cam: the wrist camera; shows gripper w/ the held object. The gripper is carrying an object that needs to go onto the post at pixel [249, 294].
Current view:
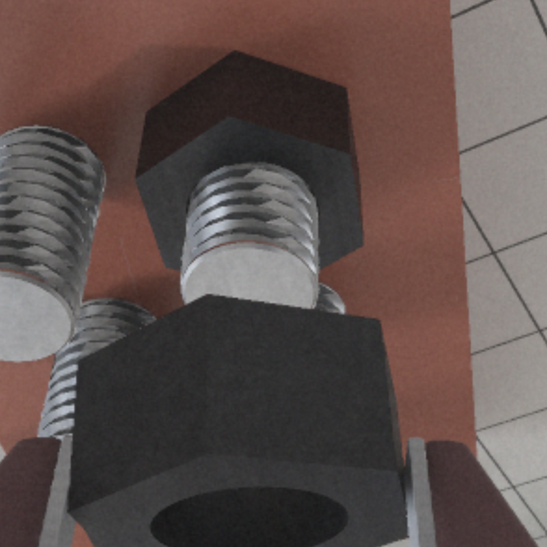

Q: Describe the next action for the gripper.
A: Tilt the object's tail end 4 degrees left and 11 degrees towards the camera, pivoting on its leading end. Shift the object 13.2 mm away from the camera. Then slide it straight on.
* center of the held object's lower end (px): (245, 378)
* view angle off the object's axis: 62 degrees
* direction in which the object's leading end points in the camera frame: [-0.08, -0.83, 0.55]
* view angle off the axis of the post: 46 degrees
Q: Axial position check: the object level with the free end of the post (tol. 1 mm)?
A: no
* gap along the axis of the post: 22.9 mm
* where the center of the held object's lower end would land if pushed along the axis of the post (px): (253, 207)
